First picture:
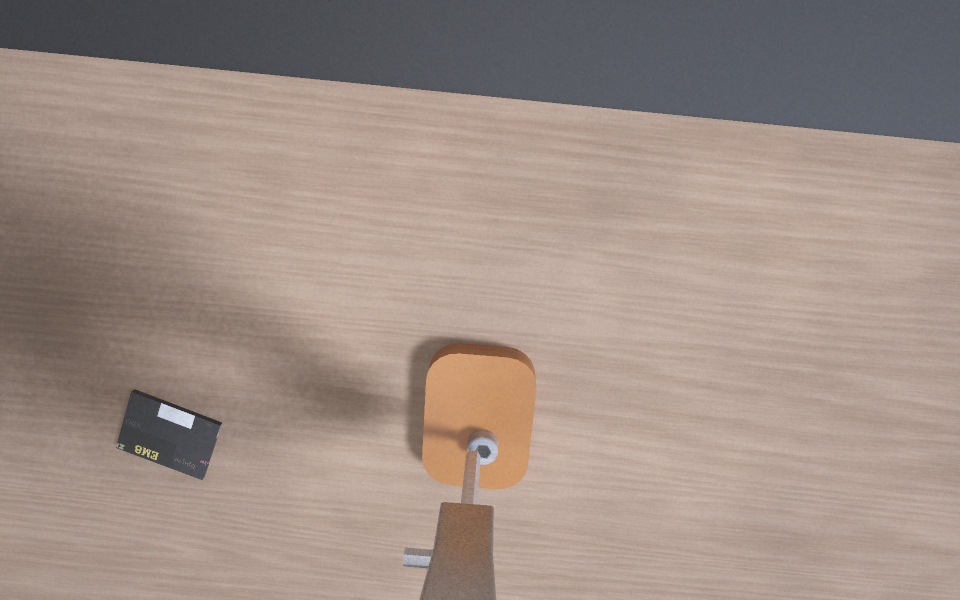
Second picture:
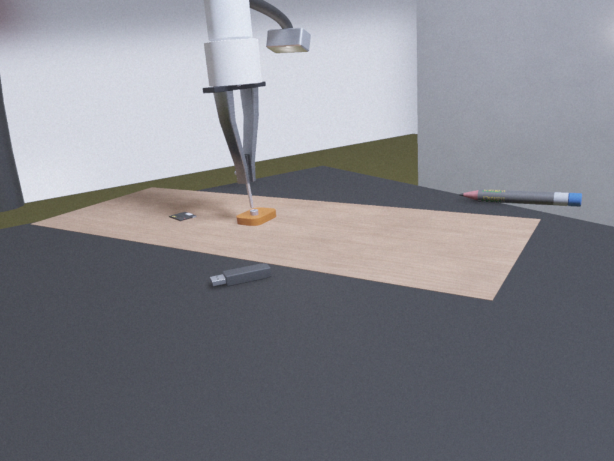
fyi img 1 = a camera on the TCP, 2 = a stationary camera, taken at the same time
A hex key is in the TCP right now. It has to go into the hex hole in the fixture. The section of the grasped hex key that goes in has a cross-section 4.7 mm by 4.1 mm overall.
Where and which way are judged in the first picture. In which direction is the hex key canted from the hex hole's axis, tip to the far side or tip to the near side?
near side
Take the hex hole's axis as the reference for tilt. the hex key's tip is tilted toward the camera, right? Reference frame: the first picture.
yes
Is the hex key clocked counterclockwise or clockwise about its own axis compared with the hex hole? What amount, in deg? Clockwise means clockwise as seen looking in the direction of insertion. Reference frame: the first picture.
1 degree counterclockwise
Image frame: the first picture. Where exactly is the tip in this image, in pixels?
(473, 455)
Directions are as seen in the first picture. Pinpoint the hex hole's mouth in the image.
(482, 452)
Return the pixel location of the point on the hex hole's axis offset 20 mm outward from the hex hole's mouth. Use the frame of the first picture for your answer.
(480, 488)
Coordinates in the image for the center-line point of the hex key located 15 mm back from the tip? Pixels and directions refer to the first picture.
(470, 486)
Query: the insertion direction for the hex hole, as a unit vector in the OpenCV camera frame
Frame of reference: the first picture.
[0.04, -0.31, 0.95]
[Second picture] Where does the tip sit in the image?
(252, 207)
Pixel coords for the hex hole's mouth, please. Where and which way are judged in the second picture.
(253, 210)
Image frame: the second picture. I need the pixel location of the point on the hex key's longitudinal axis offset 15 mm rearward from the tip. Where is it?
(249, 195)
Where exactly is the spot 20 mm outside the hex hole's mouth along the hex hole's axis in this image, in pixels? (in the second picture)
(252, 194)
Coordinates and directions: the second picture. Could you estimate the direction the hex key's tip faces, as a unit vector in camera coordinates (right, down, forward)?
[0.13, 0.91, 0.38]
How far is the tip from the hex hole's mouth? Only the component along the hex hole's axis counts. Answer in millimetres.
3.3 mm
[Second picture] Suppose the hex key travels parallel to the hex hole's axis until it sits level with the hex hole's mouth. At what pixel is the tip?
(252, 209)
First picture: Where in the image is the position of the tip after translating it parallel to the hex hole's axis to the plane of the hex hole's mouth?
(473, 449)
